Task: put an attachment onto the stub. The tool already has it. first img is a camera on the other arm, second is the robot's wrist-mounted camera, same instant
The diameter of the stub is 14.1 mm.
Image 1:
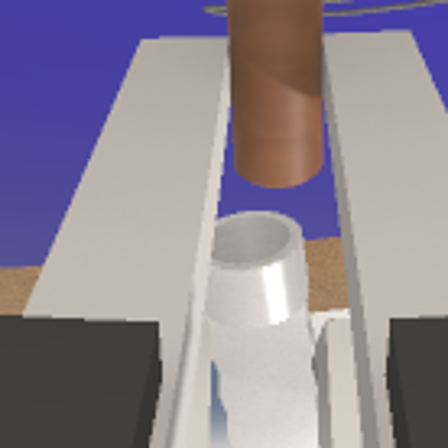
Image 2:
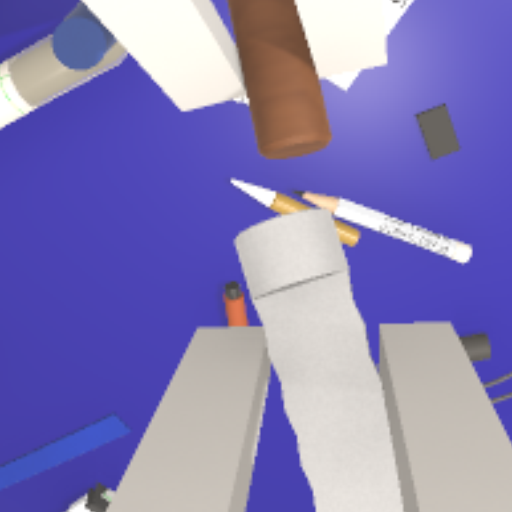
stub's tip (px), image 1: (278, 167)
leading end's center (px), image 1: (246, 239)
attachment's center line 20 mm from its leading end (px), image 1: (261, 331)
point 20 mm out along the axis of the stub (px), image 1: (278, 265)
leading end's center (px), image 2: (282, 225)
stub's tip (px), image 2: (296, 150)
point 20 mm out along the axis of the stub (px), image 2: (318, 255)
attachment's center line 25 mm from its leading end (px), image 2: (322, 356)
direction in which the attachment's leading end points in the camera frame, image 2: [-0.28, -0.95, 0.16]
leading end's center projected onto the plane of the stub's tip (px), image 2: (268, 155)
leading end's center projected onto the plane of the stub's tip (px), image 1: (244, 171)

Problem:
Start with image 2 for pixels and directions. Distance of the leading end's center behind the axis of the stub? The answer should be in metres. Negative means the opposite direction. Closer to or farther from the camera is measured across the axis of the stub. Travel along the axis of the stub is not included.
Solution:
-0.0006

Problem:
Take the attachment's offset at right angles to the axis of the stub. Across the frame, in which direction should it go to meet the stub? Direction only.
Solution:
right

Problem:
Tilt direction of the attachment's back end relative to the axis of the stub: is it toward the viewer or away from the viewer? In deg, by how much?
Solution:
5° toward
